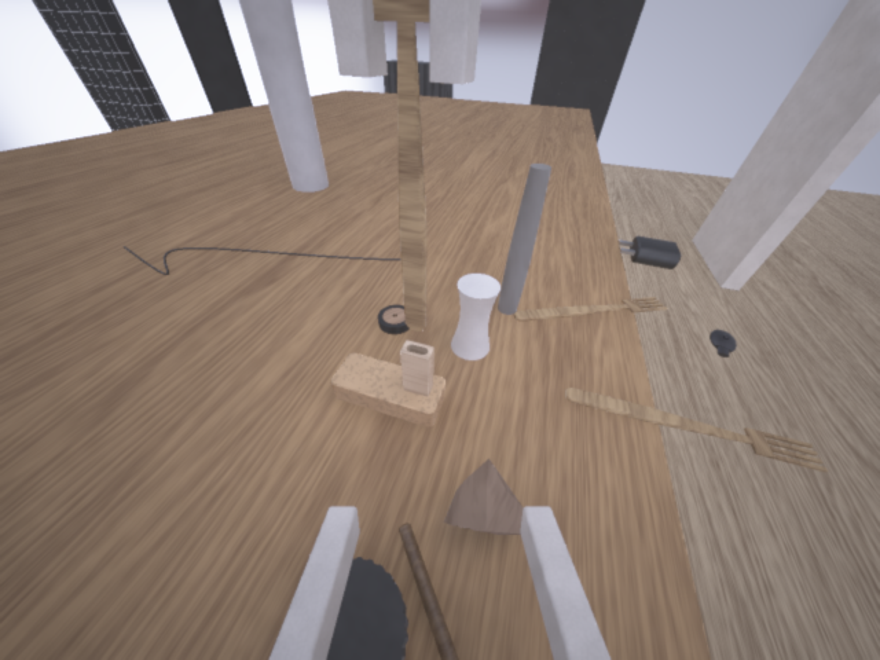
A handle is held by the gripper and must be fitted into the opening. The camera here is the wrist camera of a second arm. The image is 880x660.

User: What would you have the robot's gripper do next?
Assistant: It's lined up and straight, so slide it straight in.
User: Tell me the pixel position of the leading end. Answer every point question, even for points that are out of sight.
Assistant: (416, 328)
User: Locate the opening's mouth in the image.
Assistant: (417, 349)
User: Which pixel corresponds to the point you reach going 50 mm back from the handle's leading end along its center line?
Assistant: (413, 244)
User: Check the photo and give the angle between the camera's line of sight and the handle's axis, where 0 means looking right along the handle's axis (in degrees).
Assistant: 47°
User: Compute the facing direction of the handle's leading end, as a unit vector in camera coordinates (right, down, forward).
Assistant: [-0.03, 0.73, 0.69]
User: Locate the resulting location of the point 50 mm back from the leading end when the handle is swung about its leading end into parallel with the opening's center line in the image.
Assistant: (413, 244)
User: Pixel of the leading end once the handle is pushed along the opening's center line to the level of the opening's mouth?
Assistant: (416, 349)
